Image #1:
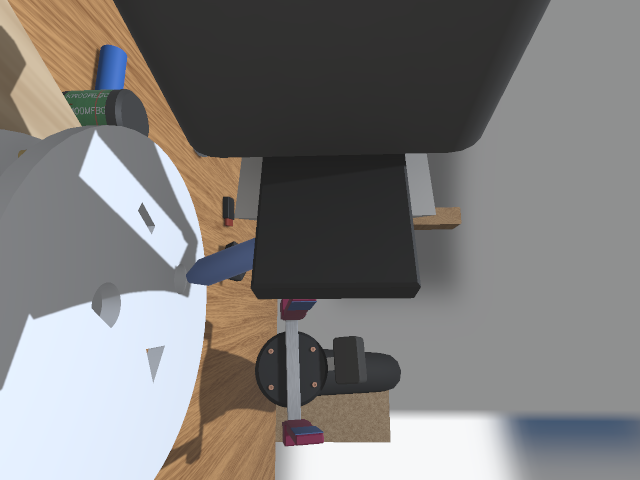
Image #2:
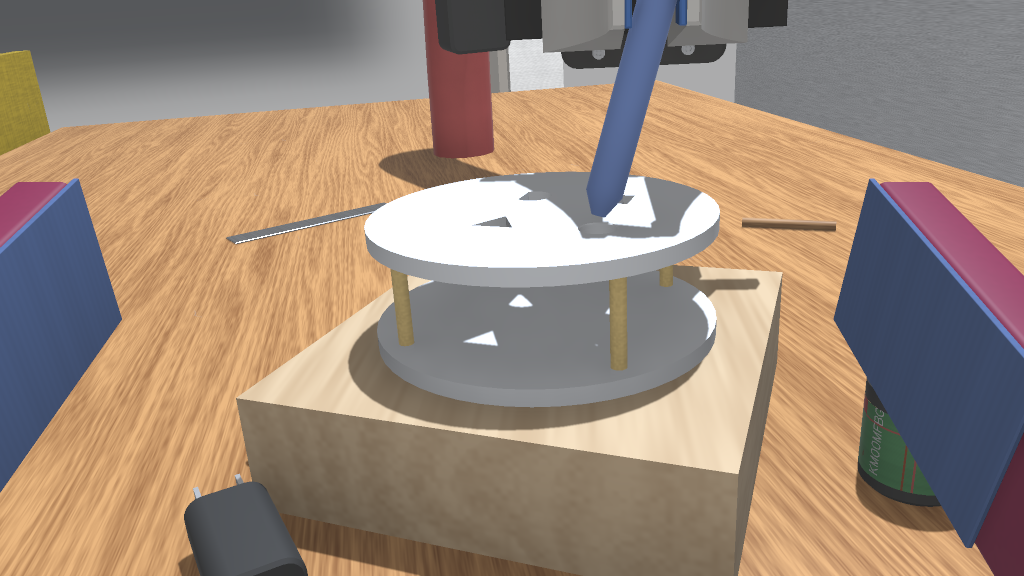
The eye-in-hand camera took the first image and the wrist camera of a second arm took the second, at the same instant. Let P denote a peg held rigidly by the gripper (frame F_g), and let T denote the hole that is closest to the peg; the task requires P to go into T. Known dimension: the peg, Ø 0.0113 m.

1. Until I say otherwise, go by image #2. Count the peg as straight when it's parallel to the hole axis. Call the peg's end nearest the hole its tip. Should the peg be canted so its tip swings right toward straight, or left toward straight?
Right

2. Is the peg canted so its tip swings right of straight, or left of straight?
Left

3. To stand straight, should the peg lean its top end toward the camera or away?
toward

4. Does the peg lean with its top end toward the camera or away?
away
